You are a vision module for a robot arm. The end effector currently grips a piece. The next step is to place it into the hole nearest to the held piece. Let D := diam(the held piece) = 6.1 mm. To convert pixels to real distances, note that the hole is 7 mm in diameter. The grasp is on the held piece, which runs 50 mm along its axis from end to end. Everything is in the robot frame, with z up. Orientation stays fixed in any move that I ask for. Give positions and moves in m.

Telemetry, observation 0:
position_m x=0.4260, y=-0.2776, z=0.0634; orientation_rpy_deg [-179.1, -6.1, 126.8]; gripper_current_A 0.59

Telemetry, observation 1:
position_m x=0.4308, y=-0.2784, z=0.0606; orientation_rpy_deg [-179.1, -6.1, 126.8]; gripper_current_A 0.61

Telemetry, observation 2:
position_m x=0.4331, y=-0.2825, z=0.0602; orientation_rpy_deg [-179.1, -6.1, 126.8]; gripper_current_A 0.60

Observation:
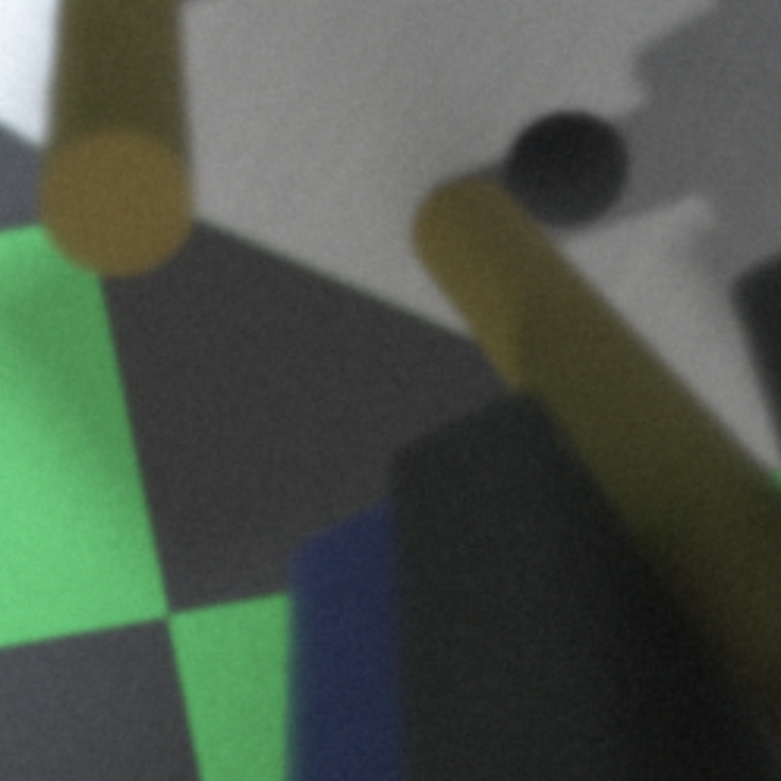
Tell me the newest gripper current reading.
0.60 A
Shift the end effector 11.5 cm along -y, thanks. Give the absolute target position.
x=0.4331, y=-0.3975, z=0.0602
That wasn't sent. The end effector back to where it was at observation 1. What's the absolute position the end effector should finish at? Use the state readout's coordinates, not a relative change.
x=0.4308, y=-0.2784, z=0.0606
